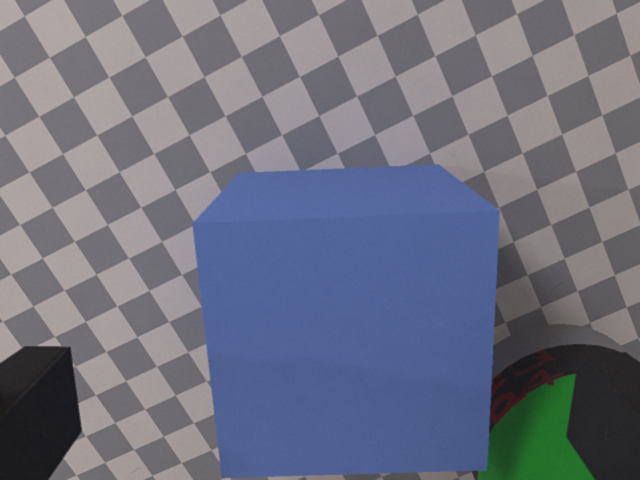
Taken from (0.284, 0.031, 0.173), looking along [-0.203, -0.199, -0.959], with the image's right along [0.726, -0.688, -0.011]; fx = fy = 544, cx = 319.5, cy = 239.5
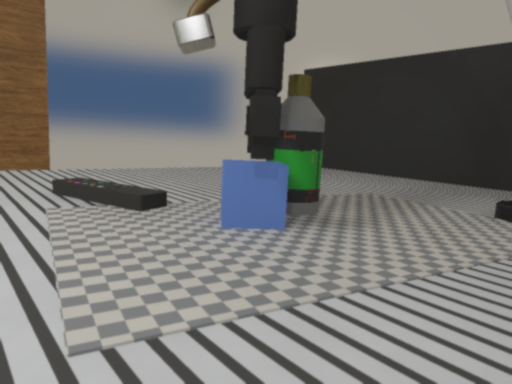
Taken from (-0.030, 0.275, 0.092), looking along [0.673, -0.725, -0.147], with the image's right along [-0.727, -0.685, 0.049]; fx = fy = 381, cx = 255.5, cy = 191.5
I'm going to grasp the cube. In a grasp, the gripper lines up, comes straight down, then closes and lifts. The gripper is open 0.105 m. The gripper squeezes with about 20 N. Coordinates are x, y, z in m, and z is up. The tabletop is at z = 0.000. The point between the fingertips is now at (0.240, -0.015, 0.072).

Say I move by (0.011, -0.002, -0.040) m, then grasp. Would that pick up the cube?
Yes

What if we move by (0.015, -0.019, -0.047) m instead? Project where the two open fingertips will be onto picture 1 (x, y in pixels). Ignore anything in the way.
(228, 314) and (582, 318)
